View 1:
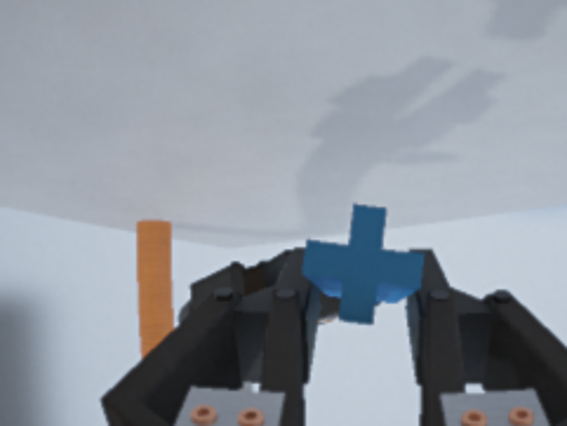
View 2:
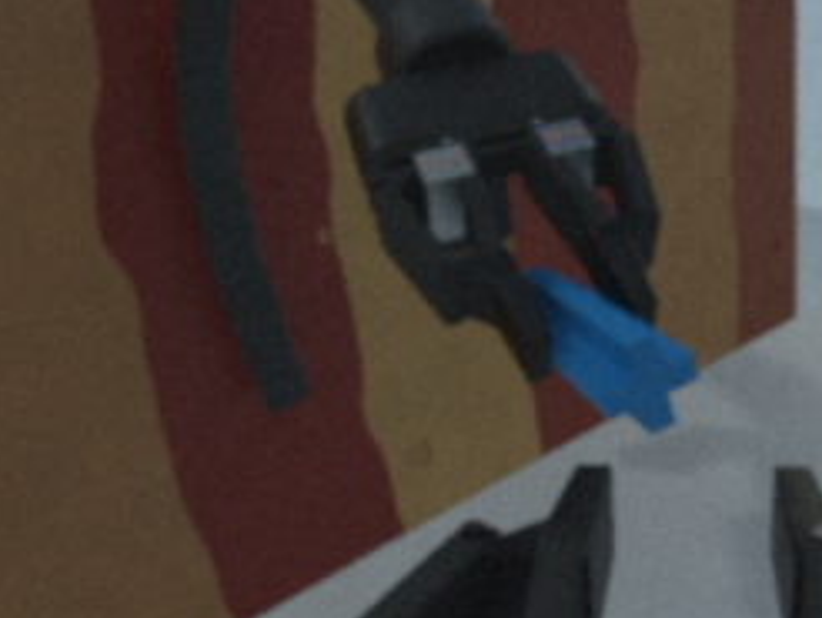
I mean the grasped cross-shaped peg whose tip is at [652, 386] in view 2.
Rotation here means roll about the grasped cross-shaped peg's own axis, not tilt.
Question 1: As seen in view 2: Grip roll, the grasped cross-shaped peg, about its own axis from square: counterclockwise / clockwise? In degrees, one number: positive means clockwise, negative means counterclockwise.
-7
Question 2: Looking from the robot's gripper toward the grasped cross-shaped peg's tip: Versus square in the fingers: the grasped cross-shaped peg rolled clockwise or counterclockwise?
clockwise
